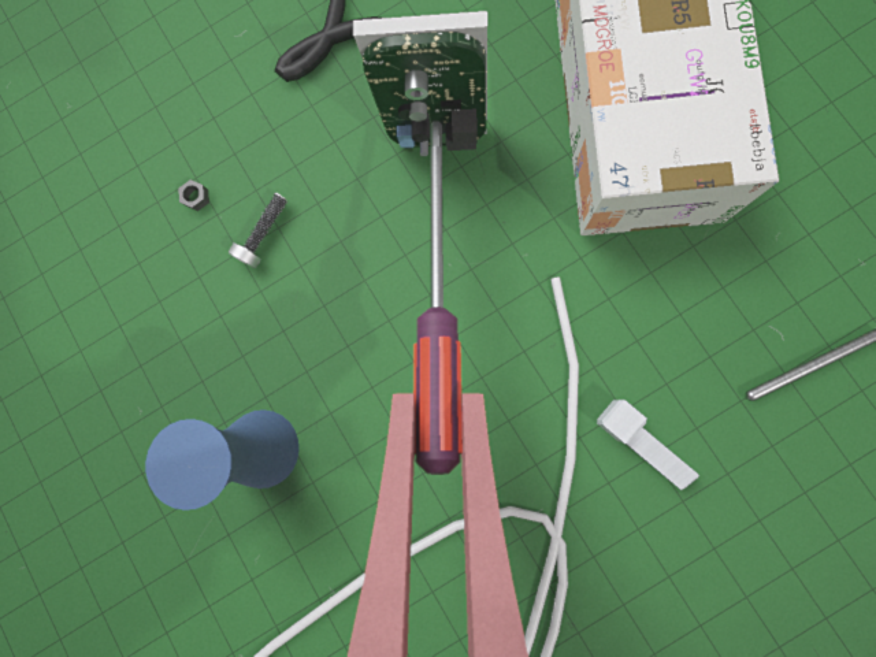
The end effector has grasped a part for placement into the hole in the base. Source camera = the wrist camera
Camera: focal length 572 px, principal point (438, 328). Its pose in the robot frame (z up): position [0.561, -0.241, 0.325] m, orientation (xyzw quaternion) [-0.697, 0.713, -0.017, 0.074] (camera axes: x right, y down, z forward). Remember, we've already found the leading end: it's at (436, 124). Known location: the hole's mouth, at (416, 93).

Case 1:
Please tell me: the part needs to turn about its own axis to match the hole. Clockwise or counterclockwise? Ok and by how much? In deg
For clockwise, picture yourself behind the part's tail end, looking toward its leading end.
Hard to tell from this view: probably between 18° clockwise and 30° counterclockwise. A closer look or another angle would help.
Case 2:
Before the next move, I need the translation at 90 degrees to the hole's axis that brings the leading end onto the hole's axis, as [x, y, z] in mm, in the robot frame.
[0.0, 4.5, 14.8]
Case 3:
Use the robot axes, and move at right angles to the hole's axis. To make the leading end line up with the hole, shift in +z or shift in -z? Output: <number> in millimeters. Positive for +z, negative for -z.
14.8
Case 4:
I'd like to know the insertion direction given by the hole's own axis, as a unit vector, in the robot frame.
[1.00, 0.00, 0.00]
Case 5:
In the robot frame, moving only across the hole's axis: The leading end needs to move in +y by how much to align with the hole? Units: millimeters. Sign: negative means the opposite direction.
4.5
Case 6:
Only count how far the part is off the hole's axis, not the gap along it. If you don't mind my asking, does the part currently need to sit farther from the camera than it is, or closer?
closer
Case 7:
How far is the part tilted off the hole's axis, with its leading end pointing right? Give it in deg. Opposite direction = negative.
1
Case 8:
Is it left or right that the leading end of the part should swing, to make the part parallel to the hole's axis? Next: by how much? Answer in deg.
Left, 1°
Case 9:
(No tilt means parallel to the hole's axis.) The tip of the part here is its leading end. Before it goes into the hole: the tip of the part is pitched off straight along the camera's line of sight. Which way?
Away from the lens
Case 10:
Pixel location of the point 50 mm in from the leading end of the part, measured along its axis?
(436, 262)
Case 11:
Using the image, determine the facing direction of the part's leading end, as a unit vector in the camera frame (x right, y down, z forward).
[-0.01, -0.94, 0.35]
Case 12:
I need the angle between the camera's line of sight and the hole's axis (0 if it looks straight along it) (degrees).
60°
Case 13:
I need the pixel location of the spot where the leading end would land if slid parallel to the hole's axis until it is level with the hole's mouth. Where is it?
(435, 117)
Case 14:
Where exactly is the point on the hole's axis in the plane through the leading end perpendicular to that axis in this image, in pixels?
(416, 101)
